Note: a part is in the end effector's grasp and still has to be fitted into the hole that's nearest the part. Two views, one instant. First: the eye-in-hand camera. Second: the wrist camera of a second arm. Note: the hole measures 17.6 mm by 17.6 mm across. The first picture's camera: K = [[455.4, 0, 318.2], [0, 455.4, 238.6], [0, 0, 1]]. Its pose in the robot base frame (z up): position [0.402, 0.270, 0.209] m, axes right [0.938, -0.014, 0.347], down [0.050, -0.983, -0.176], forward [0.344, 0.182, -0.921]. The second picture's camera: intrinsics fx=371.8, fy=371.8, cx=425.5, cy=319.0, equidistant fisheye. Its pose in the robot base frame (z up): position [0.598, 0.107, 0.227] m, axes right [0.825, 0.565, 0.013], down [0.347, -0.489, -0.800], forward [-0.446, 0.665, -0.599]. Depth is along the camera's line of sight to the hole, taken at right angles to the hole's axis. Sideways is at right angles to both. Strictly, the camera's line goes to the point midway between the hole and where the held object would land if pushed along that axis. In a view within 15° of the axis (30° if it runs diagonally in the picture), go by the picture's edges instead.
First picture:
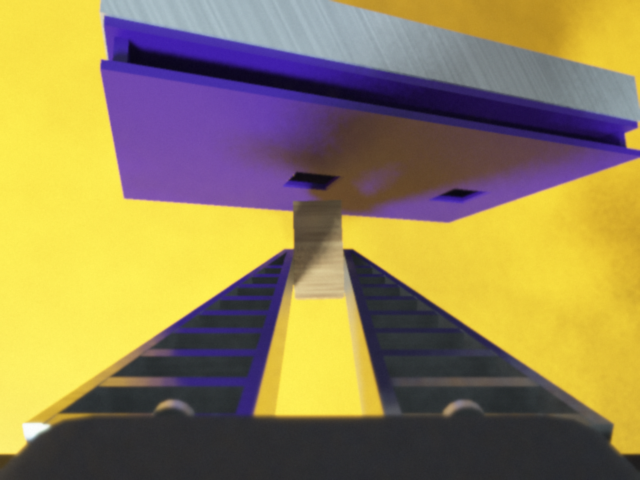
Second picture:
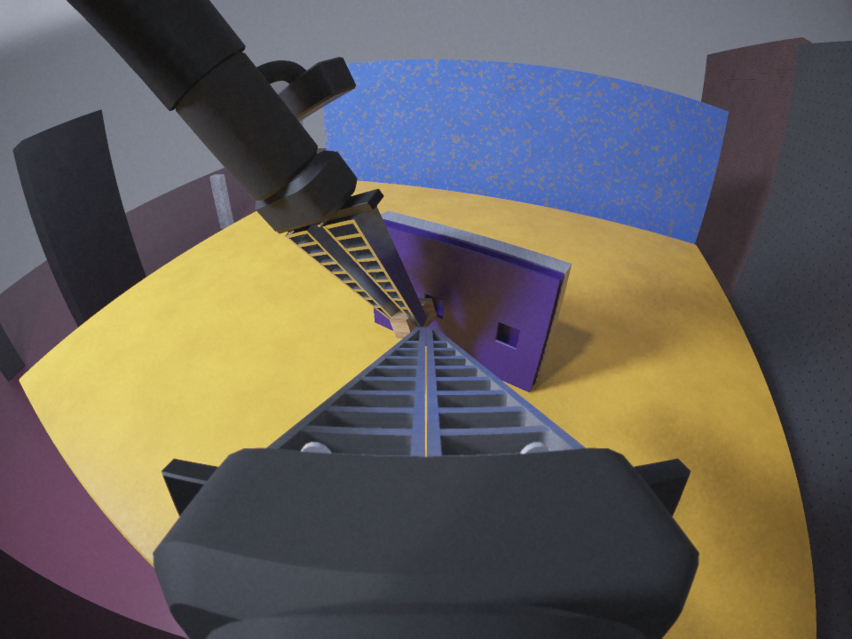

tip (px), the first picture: x=317, y=206
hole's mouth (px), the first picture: x=312, y=181
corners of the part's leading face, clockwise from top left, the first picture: x=292, y=201, x=341, y=199, x=339, y=211, x=295, y=212
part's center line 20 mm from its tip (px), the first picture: x=318, y=259
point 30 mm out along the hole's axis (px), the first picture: x=313, y=258
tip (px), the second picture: x=426, y=307
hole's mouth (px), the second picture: x=433, y=306
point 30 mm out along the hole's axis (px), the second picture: x=412, y=324
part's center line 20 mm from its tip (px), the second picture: x=411, y=319
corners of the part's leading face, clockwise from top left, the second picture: x=414, y=298, x=431, y=298, x=437, y=317, x=420, y=316
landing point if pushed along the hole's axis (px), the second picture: x=433, y=301
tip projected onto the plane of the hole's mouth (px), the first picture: x=316, y=177
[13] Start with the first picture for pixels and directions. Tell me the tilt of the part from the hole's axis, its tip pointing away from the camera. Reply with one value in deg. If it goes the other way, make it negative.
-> -0.8
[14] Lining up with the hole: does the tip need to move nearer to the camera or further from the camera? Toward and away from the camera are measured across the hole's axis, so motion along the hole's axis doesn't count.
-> further
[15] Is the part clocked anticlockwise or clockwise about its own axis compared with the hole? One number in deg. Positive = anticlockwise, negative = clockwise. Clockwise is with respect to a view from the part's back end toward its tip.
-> +20.3
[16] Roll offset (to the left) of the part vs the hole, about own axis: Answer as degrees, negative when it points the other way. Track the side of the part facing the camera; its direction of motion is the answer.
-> +20.3
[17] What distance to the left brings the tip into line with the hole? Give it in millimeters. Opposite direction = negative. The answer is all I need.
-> +1.6
